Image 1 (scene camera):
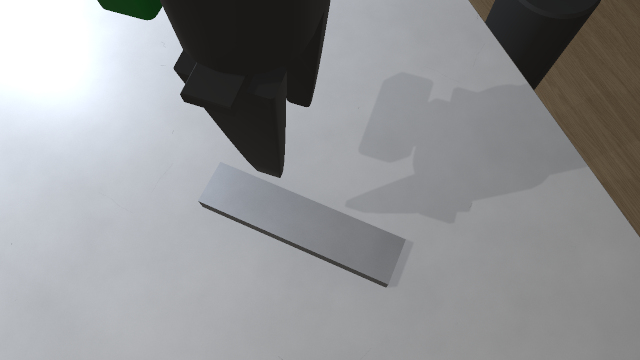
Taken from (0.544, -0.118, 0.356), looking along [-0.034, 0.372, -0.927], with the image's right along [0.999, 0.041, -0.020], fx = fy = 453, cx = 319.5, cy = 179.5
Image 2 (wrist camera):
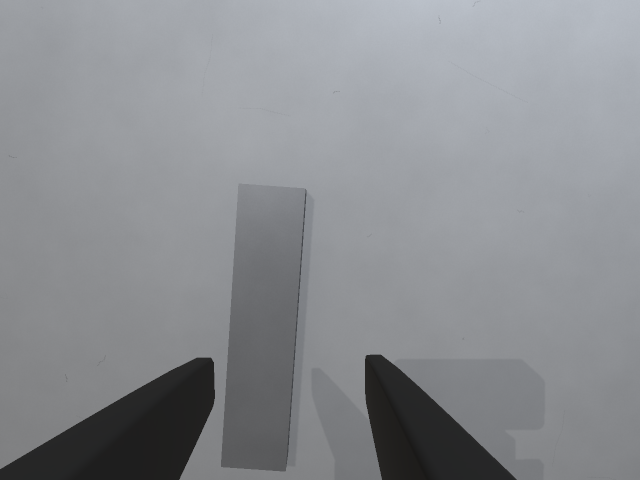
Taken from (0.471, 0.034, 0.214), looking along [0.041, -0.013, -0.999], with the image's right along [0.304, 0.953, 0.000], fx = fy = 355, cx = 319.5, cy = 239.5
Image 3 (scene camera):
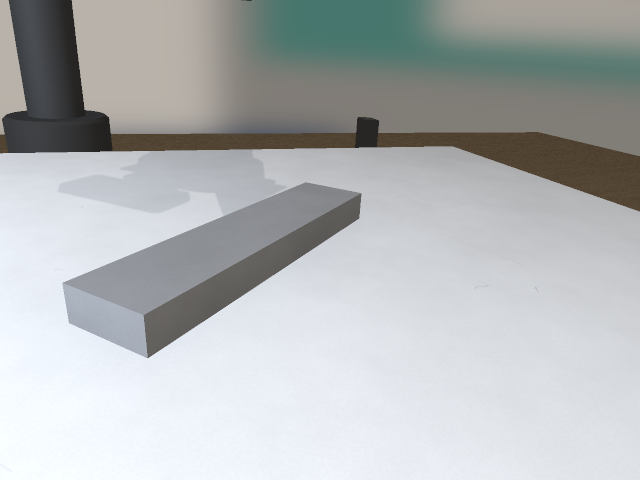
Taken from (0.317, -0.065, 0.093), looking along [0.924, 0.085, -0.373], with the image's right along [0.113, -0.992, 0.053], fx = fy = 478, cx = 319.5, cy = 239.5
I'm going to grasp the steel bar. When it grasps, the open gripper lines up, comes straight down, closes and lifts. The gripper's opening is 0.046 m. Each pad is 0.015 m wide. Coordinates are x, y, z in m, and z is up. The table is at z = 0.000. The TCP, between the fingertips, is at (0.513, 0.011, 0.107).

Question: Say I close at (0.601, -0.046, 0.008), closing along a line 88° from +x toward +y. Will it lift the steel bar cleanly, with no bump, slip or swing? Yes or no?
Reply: No
